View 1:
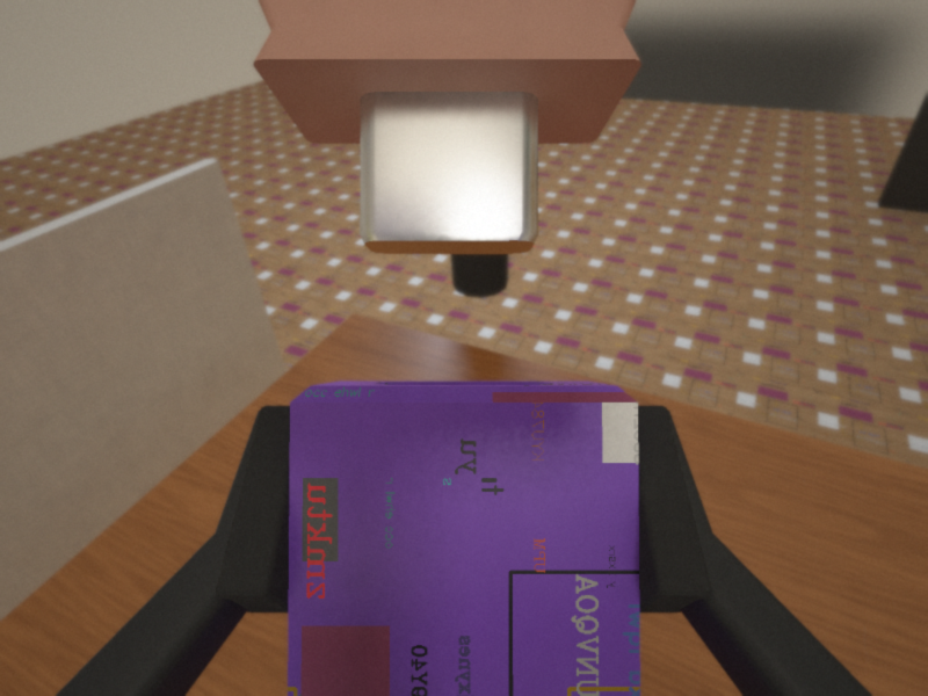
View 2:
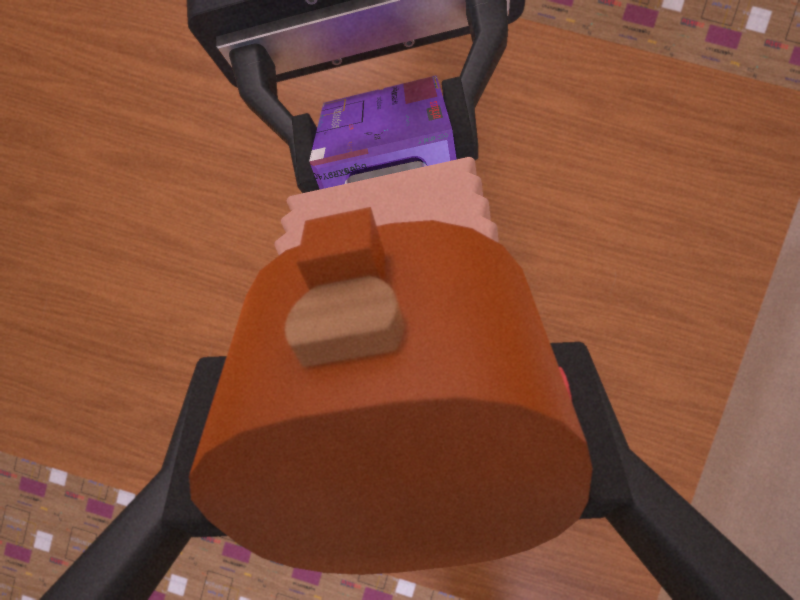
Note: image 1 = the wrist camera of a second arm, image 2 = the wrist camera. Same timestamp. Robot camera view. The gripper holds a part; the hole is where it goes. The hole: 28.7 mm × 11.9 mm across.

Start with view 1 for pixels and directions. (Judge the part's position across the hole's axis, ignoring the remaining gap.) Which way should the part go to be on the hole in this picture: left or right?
right

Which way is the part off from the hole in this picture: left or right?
left

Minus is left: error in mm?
-2.3 mm

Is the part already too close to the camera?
Yes
